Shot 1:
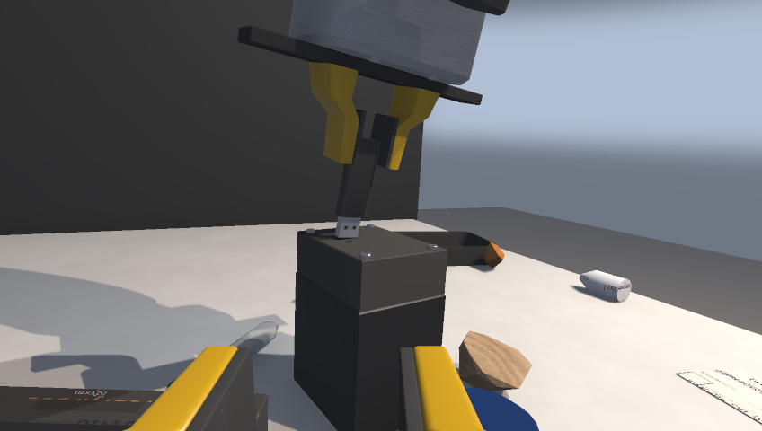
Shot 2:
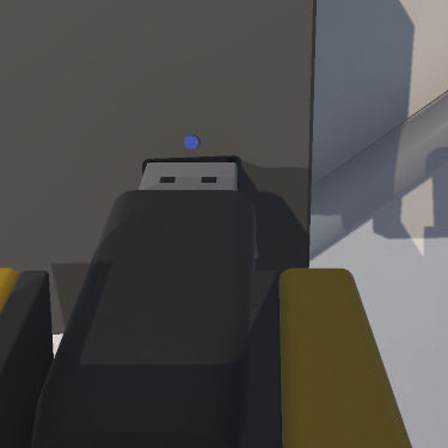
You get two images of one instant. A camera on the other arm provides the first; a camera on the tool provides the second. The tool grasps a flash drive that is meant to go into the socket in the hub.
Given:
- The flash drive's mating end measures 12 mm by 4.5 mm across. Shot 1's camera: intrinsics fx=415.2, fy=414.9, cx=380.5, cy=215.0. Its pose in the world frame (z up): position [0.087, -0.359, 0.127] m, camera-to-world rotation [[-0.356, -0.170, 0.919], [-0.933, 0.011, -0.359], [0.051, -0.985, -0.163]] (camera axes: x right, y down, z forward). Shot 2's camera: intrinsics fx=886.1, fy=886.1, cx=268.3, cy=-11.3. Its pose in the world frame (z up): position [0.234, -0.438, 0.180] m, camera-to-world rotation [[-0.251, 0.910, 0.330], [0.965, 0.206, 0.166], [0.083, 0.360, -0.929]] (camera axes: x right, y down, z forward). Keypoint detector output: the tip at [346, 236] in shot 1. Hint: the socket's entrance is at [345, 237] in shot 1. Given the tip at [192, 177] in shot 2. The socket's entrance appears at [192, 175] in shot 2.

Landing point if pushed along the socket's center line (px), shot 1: [346, 238]
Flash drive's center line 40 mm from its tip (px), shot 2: [154, 364]
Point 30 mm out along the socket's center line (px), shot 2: [193, 336]
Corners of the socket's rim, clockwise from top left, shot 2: [144, 160], [239, 157], [239, 190], [145, 194]
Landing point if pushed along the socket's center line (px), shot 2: [192, 173]

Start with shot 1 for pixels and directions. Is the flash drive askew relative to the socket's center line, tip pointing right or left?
Left

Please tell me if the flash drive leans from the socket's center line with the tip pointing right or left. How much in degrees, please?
Left, 8.6°
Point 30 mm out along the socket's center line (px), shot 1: [347, 182]
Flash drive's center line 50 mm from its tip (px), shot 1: [364, 145]

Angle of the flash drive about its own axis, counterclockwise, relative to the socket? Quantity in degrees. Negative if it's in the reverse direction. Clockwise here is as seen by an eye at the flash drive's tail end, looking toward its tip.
0.0

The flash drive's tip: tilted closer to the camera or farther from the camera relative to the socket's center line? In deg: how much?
Farther, 5.2°

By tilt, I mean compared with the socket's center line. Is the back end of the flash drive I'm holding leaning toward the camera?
Yes.
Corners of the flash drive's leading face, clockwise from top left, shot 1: [334, 234], [353, 234], [357, 237], [338, 237]
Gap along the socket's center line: 0.9 mm

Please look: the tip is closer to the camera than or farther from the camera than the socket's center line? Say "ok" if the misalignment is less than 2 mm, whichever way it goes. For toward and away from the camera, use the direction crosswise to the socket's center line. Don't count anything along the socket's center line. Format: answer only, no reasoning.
ok
